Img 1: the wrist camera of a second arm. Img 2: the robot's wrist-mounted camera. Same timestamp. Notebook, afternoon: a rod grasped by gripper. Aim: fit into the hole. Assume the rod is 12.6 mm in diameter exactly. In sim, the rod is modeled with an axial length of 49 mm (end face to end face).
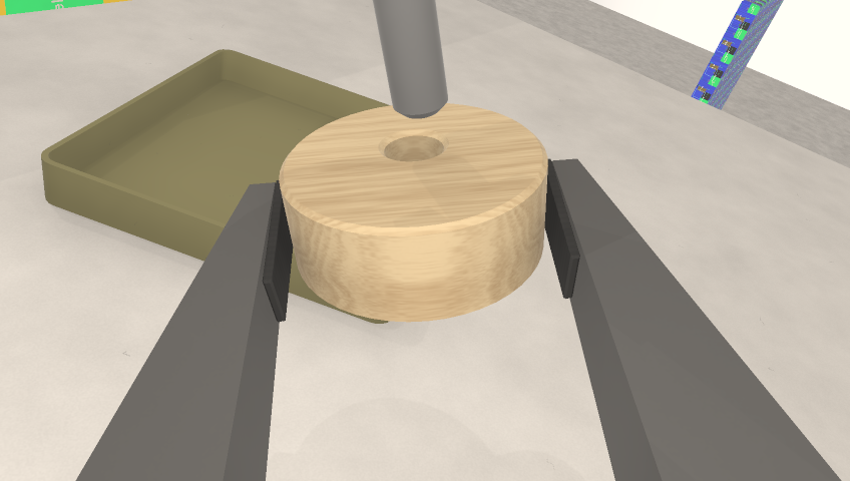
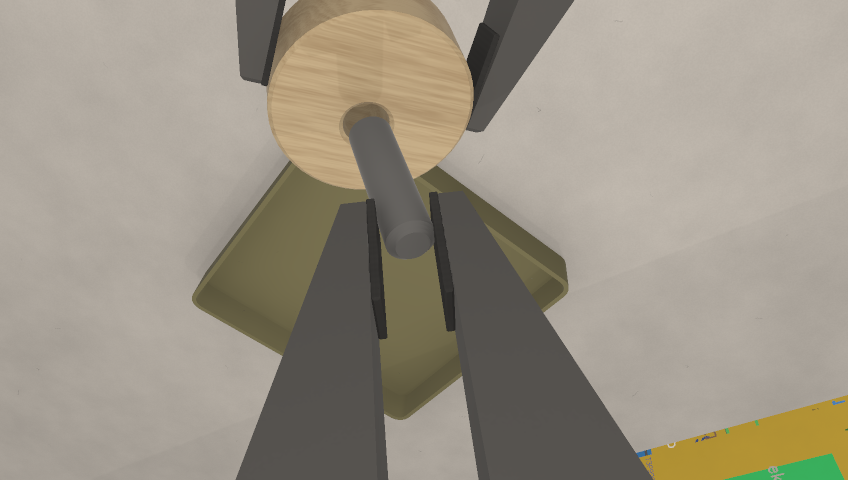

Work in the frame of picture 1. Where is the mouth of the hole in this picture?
(413, 144)

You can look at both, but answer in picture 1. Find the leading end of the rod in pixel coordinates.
(421, 109)

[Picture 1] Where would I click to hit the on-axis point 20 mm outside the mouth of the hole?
(407, 64)

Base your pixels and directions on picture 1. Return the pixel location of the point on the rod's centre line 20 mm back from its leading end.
(407, 22)

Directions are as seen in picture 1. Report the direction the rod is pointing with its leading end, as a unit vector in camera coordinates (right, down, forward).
[0.14, 0.78, 0.60]

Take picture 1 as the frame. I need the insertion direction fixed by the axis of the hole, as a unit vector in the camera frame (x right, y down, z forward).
[0.06, 0.81, 0.58]

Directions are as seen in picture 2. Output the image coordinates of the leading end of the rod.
(368, 131)

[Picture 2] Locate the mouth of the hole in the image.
(366, 126)

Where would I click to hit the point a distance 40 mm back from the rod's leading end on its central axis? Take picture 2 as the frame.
(403, 221)

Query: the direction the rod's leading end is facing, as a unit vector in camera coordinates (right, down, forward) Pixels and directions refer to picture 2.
[-0.27, -0.67, 0.69]

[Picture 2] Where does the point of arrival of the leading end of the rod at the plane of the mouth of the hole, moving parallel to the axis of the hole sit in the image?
(364, 110)

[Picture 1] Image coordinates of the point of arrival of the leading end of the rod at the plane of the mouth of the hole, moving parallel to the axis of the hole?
(424, 153)

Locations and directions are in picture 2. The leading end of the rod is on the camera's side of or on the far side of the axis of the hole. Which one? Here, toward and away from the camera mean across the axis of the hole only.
Camera's side

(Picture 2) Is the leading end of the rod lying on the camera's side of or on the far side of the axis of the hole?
Camera's side

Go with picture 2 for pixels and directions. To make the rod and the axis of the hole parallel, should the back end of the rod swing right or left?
Left

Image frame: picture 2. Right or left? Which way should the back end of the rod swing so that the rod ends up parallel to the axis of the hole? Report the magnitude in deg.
Left, 5°

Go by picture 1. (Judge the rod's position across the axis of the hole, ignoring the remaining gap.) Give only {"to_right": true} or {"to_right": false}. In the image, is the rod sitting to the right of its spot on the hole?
{"to_right": true}

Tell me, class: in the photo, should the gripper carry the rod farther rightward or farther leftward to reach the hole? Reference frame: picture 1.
It should carry it farther leftward.
